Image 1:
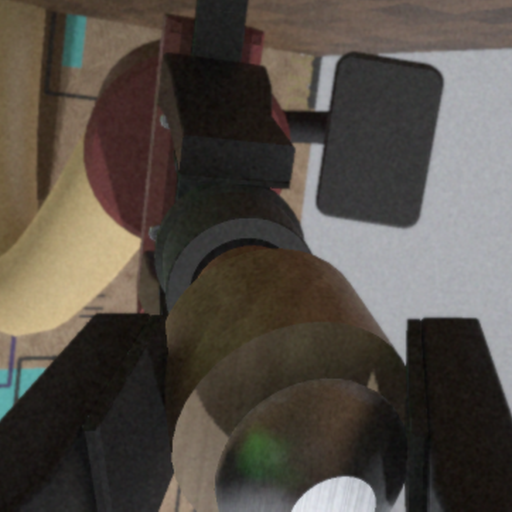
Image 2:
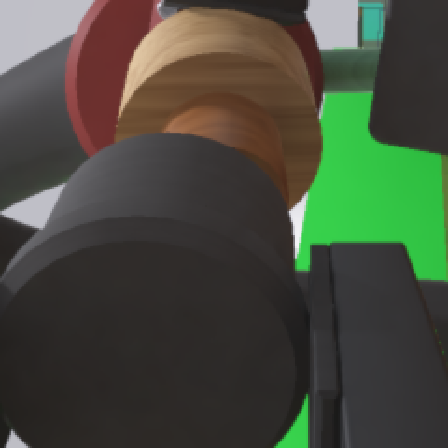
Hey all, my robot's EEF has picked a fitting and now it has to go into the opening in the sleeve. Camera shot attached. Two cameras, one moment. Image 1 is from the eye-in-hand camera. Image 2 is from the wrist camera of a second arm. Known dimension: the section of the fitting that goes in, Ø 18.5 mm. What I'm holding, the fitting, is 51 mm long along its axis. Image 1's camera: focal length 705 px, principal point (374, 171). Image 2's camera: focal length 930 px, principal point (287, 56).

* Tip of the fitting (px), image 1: (246, 292)
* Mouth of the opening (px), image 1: (244, 288)
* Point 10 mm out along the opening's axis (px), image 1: (252, 310)
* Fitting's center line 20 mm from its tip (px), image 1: (271, 357)
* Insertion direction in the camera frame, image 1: [-0.31, -0.24, 0.92]
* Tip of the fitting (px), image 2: (221, 205)
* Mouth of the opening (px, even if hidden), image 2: (173, 242)
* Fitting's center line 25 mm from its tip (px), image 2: (219, 121)
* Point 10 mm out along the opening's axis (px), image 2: (182, 202)
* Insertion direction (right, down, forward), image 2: [0.00, 0.33, -0.94]
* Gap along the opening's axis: 13.2 mm
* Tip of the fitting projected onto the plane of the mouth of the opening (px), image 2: (213, 258)
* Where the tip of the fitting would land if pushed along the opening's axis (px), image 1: (236, 265)

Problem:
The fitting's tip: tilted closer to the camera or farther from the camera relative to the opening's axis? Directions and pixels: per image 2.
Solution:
Farther

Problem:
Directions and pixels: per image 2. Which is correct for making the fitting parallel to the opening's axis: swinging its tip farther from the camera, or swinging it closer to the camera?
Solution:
Closer

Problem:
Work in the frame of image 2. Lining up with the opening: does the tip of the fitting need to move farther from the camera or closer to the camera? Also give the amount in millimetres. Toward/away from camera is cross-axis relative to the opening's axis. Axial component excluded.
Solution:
1.2 mm closer

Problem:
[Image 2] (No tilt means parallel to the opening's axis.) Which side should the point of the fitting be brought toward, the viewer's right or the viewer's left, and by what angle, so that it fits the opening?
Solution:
The viewer's left, 5°

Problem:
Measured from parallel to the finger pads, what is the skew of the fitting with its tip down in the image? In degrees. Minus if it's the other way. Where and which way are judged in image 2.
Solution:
22

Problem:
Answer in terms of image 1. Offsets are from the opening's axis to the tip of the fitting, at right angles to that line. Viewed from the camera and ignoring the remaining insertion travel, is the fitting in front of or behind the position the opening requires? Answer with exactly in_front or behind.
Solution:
in_front

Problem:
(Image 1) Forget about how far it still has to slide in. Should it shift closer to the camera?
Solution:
No
